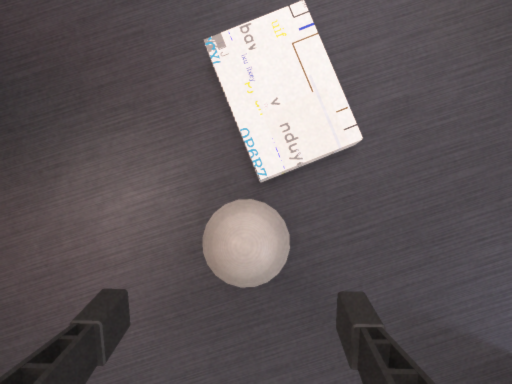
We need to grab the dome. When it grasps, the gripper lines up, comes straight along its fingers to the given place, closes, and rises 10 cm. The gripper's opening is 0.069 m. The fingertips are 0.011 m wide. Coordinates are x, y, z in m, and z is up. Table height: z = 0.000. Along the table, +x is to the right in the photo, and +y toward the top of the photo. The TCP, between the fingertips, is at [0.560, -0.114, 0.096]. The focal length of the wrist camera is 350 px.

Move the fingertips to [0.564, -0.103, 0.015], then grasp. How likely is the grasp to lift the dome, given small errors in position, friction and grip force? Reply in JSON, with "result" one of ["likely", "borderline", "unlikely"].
{"result": "borderline"}

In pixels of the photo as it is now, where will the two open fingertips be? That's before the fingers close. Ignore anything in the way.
[191, 250] and [313, 251]
